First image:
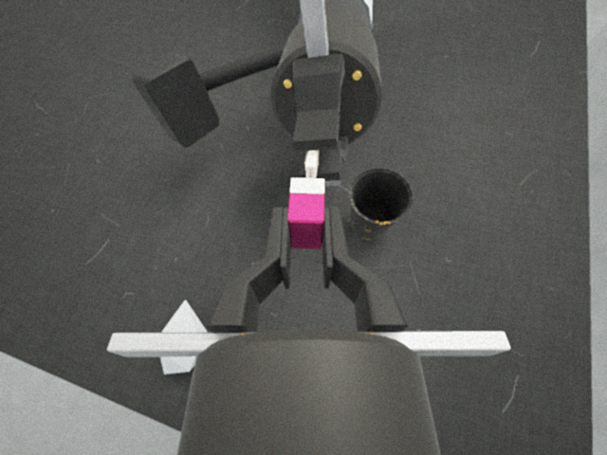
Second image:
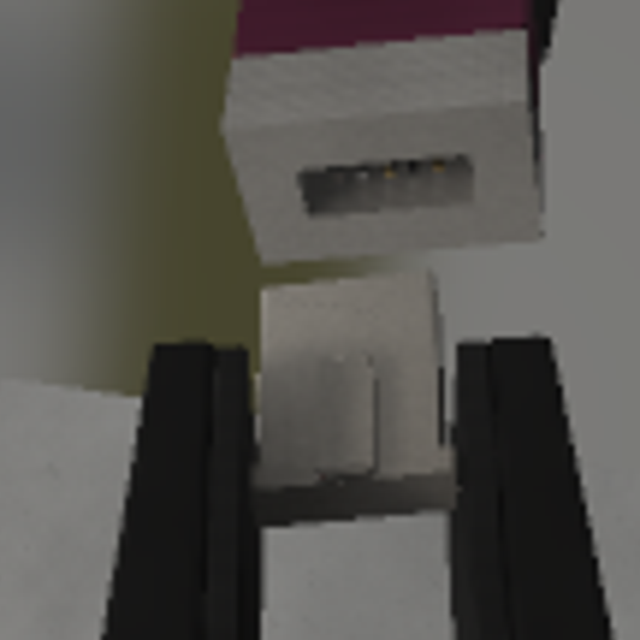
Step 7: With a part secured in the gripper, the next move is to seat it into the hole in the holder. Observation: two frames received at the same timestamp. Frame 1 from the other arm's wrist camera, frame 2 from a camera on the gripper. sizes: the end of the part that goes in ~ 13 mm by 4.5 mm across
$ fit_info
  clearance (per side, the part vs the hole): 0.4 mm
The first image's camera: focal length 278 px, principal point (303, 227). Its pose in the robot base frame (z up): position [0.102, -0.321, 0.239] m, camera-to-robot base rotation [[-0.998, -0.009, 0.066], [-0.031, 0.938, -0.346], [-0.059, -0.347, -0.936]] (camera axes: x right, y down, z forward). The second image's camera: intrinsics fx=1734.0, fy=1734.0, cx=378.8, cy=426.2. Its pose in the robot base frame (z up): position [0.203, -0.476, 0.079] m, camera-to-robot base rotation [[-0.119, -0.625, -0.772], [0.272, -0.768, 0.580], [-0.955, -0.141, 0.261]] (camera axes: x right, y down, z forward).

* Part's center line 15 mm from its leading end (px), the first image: (313, 157)
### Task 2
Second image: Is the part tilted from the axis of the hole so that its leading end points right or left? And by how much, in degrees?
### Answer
Left, 4 degrees
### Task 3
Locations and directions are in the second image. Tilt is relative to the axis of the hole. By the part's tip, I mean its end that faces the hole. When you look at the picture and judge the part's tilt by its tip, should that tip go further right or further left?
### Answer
The tip should go further right.
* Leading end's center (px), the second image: (350, 295)
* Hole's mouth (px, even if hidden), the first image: (307, 195)
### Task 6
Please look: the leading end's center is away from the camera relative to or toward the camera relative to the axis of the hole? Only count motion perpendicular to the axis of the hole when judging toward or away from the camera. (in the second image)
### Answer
Away
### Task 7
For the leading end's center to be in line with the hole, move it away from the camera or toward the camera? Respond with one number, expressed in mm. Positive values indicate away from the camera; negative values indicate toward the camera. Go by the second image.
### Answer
-1.5
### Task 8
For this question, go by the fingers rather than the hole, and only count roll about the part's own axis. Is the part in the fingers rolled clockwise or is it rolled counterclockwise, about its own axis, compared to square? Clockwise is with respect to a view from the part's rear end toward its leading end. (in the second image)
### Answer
Counterclockwise
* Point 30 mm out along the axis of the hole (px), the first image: (309, 153)
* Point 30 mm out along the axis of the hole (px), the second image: (372, 494)
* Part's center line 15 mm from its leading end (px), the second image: (353, 460)
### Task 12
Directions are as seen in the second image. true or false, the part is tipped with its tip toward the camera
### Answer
true
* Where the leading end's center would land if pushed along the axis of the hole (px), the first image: (309, 191)
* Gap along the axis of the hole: 10.4 mm
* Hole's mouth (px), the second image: (387, 186)
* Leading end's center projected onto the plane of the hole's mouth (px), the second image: (357, 198)
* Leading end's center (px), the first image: (310, 176)
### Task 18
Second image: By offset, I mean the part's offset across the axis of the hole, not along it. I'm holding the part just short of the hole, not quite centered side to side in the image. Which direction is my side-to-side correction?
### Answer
Rightward.
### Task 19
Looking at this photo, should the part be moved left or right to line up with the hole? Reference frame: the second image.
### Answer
It should be moved right.
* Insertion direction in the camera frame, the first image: [-0.04, 0.83, -0.56]
